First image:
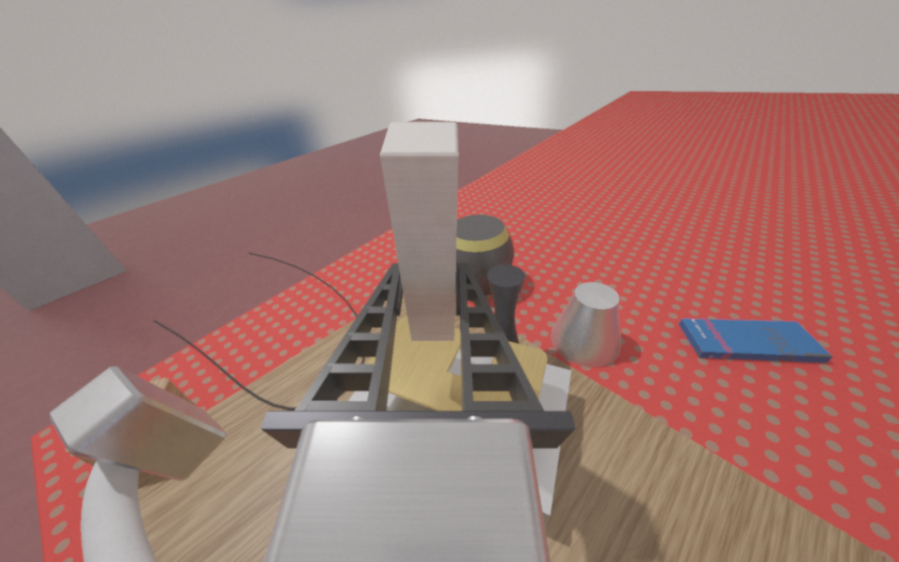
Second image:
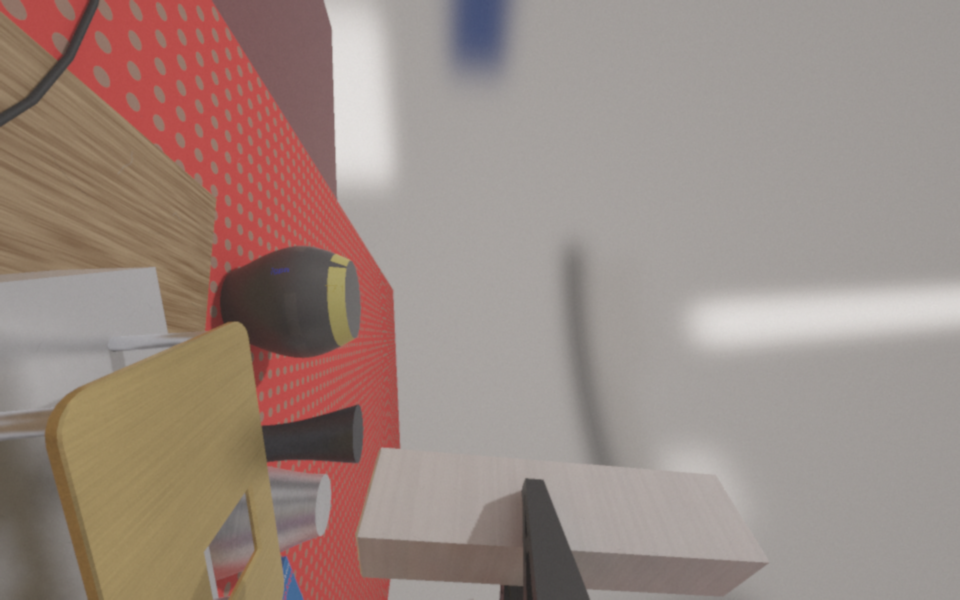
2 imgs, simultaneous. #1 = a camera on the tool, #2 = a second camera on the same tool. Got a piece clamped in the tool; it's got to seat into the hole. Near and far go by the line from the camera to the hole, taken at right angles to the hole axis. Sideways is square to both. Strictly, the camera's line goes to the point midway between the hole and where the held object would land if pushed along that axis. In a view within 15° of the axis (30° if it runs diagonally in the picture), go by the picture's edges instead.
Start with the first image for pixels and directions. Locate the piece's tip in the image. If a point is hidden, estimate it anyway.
[433, 323]

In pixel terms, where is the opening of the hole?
[471, 361]

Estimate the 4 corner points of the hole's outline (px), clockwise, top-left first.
[461, 343], [495, 352], [483, 381], [448, 370]

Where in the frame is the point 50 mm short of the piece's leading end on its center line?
[429, 265]

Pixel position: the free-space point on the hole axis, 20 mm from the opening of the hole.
[470, 342]

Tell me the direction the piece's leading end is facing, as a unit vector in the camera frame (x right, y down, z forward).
[0.00, 0.67, 0.74]

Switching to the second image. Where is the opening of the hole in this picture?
[237, 550]

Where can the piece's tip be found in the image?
[369, 509]

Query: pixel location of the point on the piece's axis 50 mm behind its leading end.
[533, 520]

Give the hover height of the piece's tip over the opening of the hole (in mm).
44 mm

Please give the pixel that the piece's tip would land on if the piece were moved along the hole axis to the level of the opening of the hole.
[203, 535]

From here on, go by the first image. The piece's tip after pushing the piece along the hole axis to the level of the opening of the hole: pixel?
[440, 368]

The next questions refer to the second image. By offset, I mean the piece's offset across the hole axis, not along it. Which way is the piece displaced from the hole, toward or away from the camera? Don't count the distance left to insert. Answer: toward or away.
toward

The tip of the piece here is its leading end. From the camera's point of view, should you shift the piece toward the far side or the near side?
The far side

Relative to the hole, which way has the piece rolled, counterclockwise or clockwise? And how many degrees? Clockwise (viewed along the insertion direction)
counterclockwise, 23 degrees

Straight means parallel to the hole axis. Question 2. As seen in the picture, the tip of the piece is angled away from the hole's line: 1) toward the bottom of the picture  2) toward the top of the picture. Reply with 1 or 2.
2

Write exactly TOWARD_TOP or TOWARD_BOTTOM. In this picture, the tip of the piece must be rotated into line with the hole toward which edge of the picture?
TOWARD_BOTTOM

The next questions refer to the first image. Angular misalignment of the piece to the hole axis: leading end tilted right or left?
left

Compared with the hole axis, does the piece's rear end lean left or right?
right
